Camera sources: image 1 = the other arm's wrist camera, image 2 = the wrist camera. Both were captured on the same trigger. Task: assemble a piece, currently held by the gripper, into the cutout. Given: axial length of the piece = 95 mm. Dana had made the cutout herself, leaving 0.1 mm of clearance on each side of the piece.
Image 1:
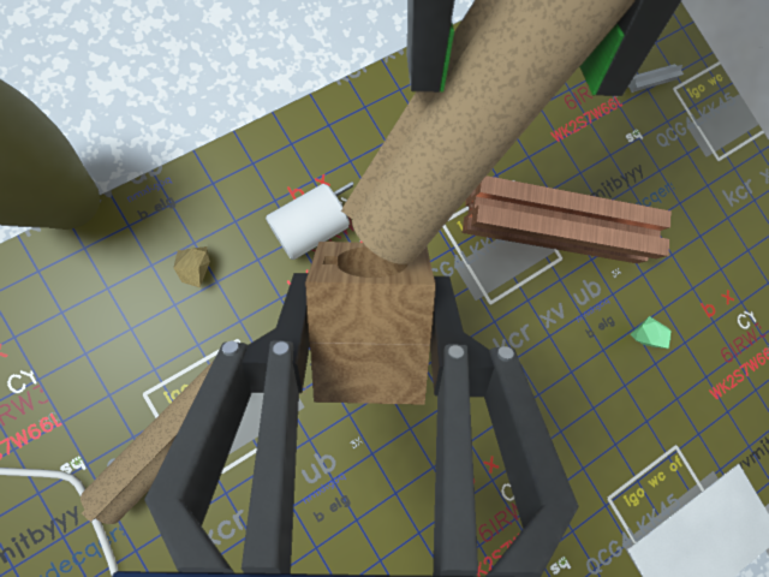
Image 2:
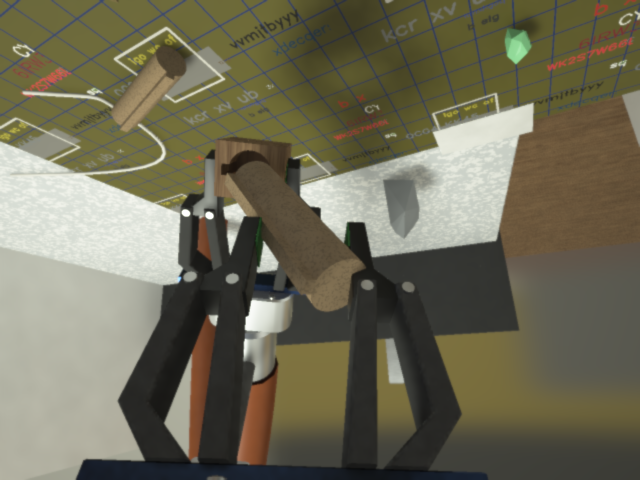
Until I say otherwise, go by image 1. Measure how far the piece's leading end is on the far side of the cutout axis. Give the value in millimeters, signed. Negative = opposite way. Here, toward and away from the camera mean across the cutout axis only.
-4

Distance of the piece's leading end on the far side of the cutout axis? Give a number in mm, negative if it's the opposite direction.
-4

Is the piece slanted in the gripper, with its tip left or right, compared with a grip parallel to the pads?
left

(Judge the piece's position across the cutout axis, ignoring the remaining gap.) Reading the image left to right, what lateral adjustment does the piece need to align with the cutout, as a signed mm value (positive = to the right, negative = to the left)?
-5 mm

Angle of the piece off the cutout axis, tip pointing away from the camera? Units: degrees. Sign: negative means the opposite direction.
16

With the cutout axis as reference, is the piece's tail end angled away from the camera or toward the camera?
toward

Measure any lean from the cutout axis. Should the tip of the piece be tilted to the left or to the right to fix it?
The tip should be tilted to the right.

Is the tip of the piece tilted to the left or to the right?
The tip is tilted to the left.

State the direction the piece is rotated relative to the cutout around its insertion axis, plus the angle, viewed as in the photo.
clockwise, 10°

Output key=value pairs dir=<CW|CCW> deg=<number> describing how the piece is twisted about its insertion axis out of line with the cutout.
dir=CW deg=10

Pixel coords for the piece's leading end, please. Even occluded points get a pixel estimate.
(386, 234)

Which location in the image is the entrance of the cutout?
(371, 261)

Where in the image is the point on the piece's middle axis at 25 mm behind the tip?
(429, 176)

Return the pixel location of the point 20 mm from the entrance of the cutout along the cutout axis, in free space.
(372, 205)

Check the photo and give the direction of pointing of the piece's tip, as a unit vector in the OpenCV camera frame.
[-0.51, 0.61, 0.61]

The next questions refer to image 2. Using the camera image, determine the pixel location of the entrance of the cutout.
(249, 172)

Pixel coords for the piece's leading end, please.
(254, 182)

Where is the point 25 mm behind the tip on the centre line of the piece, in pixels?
(271, 202)

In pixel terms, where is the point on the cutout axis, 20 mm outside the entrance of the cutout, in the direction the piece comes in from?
(243, 176)

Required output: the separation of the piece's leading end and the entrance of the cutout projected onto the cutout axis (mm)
11 mm

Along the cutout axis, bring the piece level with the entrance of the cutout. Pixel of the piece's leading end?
(257, 179)

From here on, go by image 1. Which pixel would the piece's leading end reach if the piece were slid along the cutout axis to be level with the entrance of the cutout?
(385, 266)
